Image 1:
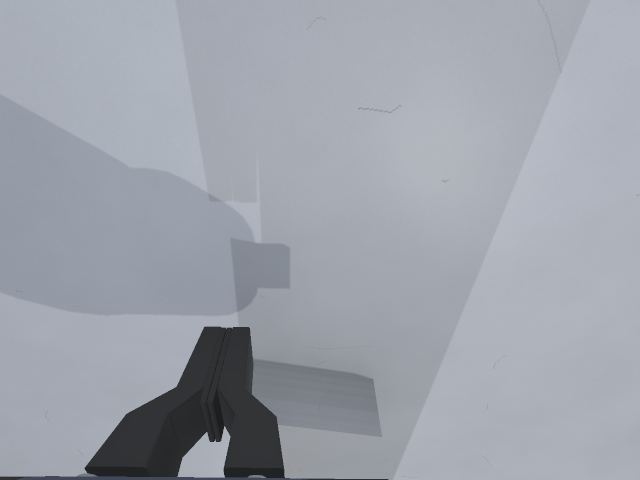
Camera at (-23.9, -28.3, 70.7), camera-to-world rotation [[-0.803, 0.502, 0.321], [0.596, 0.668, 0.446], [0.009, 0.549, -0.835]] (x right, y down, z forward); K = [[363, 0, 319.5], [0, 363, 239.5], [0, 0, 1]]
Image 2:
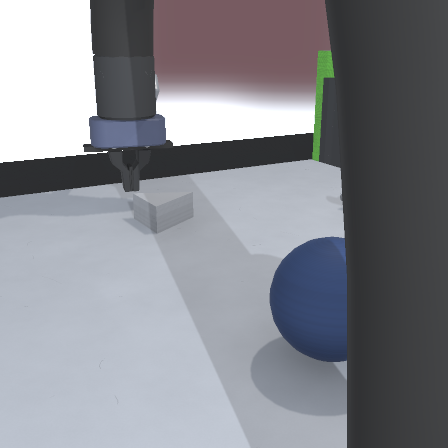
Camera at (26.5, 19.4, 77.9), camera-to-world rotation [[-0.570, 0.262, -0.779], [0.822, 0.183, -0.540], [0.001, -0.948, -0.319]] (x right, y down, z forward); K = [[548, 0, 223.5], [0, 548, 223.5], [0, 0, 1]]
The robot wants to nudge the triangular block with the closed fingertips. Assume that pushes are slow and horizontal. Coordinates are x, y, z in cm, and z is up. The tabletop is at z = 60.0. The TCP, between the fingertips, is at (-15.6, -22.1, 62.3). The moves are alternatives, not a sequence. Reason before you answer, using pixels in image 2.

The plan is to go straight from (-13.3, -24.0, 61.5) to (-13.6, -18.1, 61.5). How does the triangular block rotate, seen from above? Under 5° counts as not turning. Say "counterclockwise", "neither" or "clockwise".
Center of mass: (161, 210)
Path: (104, 198) to (146, 206)
The line of the push goes through the center of mass.
The fingertip meets that side 53° from head-on, so it slides along it, and the force ends up right of the center of mass.
That turns it counterclockwise.
Answer: counterclockwise

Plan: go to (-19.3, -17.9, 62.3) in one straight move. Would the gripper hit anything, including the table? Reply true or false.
Path of the gripper's tip: (131, 189) to (182, 187)
Height above the table: 2.3 cm to 2.3 cm
Nothing is in the way.
Answer: false
